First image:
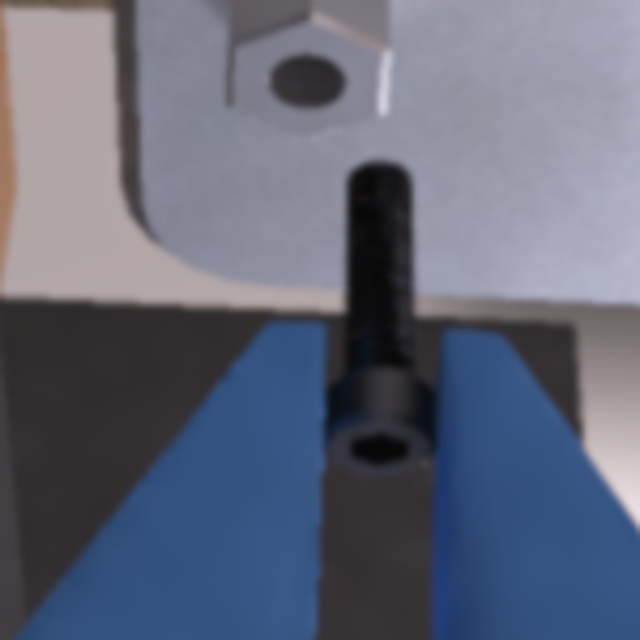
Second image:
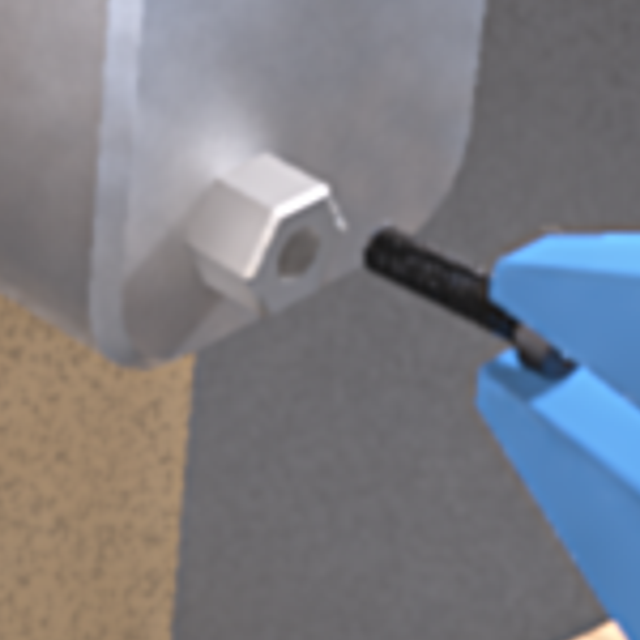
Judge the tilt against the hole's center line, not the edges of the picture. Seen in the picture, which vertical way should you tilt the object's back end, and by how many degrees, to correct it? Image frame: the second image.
Down, 2°
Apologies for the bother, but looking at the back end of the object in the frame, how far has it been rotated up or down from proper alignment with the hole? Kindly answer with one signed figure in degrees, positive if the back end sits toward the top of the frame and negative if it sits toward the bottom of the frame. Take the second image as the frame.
+2°
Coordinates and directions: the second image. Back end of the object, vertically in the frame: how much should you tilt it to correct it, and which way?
2°, down
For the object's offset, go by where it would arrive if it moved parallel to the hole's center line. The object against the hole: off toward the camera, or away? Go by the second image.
toward the camera
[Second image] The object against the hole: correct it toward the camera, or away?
away
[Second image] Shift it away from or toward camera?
Away
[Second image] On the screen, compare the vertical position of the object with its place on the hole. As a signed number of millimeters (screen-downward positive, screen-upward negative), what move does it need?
+3.4 mm
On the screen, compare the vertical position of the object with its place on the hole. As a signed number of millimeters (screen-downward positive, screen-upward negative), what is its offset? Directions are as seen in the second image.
-3.4 mm
